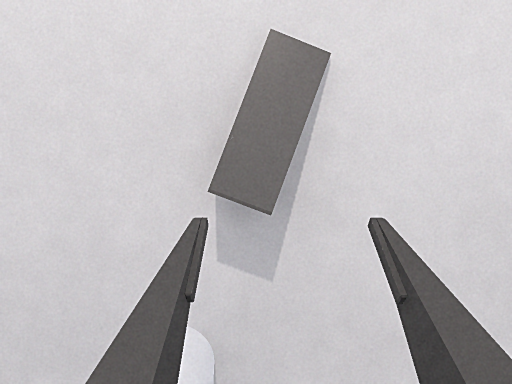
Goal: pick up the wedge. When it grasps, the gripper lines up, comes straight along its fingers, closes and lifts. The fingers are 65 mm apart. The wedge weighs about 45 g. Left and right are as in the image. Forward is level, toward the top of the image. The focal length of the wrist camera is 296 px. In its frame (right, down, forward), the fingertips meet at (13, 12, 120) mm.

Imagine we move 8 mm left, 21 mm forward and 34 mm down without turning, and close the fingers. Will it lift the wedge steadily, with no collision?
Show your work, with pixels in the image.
Open fingertips: (203, 161) and (331, 161)
Their height above the table: 30 mm
Way in: clear.
Between the pads: nothing. They close 8 mm short of it.
Answer: No.

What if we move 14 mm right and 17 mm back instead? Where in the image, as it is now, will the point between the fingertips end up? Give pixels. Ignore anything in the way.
(321, 261)

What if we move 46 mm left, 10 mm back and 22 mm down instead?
(188, 228)

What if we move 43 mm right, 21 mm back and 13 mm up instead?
(404, 284)

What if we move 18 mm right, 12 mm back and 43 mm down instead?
(314, 221)

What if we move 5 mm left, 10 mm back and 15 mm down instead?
(272, 233)

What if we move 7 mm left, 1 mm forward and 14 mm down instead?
(269, 209)
